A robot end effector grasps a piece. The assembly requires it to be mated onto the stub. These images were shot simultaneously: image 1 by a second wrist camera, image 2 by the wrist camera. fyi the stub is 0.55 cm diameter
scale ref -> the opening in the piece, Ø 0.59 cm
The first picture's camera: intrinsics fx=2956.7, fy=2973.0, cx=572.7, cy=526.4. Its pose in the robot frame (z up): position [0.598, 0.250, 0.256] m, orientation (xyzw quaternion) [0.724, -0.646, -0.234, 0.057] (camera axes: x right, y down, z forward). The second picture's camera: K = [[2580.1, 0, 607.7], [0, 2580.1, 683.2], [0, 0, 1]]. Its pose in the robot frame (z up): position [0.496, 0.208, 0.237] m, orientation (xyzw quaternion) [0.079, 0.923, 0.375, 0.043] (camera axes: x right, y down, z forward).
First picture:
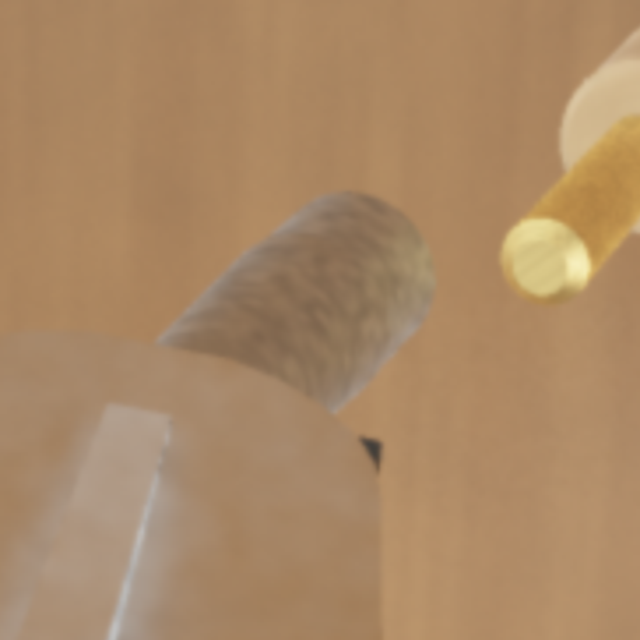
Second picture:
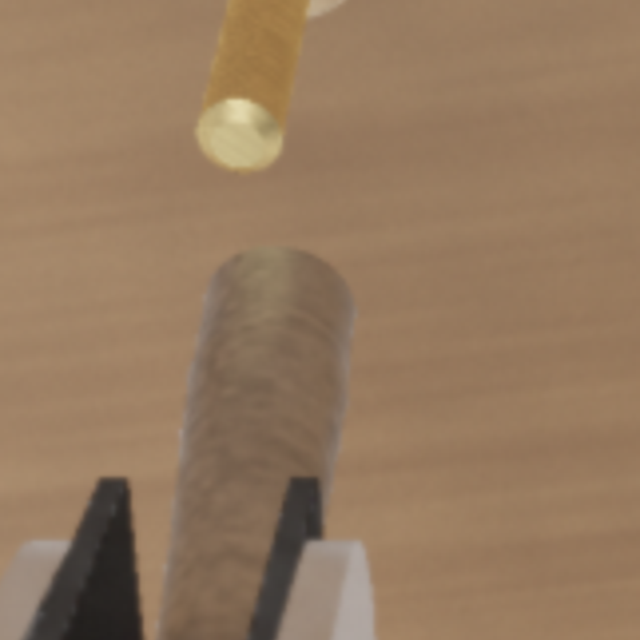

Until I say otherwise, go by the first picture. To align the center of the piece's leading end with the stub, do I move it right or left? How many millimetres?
right, 10.2 mm
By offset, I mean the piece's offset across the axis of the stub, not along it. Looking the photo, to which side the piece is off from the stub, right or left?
Left
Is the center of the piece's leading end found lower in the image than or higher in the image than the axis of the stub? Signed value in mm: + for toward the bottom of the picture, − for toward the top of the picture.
-0.1
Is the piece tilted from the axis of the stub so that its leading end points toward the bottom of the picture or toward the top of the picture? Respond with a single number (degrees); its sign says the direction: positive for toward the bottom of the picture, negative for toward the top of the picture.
-1
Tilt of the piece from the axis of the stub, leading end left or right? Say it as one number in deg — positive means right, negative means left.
1
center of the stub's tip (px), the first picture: (540, 267)
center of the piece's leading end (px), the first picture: (358, 270)
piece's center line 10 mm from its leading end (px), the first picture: (297, 327)
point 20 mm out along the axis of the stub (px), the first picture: (438, 382)
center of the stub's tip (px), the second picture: (237, 144)
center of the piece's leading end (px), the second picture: (280, 305)
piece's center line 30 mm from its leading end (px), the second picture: (234, 617)
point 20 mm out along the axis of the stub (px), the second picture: (196, 330)
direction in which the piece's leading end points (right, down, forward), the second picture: [0.00, -0.71, 0.71]
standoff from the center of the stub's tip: 3.6 mm
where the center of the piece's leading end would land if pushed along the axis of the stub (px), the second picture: (286, 272)
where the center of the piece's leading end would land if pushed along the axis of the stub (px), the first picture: (378, 251)
